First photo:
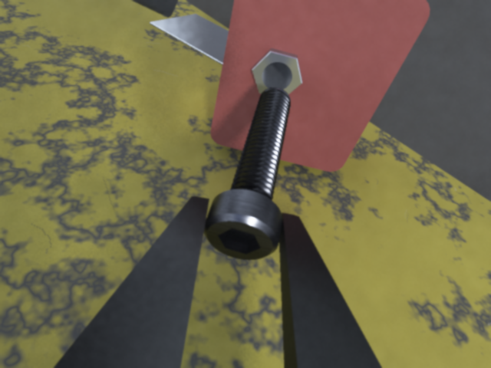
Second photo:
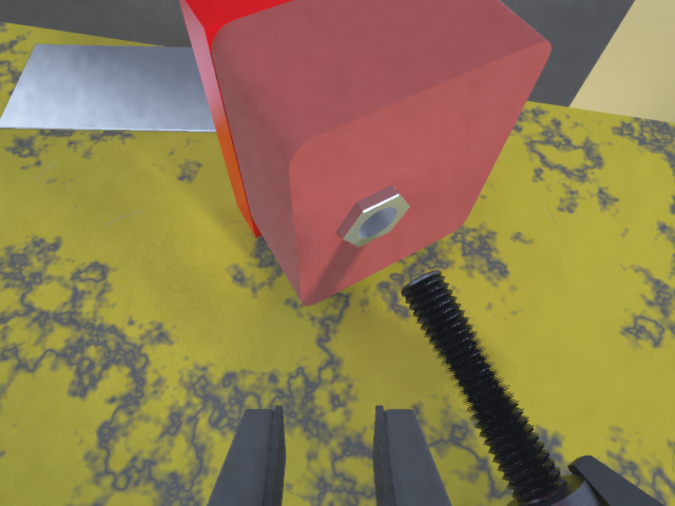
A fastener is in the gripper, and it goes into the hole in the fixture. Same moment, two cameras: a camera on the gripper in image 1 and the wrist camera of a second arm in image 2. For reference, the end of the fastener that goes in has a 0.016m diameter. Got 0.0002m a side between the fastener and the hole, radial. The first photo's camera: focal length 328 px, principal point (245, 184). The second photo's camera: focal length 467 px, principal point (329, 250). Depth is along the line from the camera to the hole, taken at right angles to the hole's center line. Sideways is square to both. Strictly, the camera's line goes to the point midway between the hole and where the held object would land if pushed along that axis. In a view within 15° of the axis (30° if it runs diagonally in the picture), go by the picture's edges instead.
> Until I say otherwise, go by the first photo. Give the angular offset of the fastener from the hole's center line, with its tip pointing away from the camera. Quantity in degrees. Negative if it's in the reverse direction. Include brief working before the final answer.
Tip at (275, 101)
50 mm back along its center line: (256, 172)
If it were straight, that would be at (269, 166)
The difference has a component of 6.8 px farther from the camera
At about 2.0 px/mm, that's 6.8 / 2.0 = 3.4 mm
Its rear end leans asin(3.4 / 50) = 4° that way, so its tip points closer to the camera
=> -4

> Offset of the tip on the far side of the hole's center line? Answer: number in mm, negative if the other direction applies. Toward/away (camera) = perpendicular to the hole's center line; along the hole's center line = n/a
0.0

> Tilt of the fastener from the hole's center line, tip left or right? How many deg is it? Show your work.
Tip at (275, 101)
50 mm back along its center line: (256, 172)
If it were straight, that would be at (269, 166)
The difference has a component of 12.3 px left
At about 2.63 px/mm, that's 12.3 / 2.63 = 4.7 mm
Its rear end leans asin(4.7 / 50) = 5° that way, so its tip points right
=> right, 5°
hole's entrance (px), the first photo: (277, 76)
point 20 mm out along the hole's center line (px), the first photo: (275, 94)
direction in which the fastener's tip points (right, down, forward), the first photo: [0.20, -0.72, 0.67]
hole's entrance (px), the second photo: (377, 222)
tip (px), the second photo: (420, 281)
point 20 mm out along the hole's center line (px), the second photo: (409, 266)
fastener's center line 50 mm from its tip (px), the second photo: (502, 424)
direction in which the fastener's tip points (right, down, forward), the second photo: [-0.42, -0.83, 0.35]
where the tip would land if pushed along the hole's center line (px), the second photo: (377, 222)
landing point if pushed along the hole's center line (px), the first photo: (277, 76)
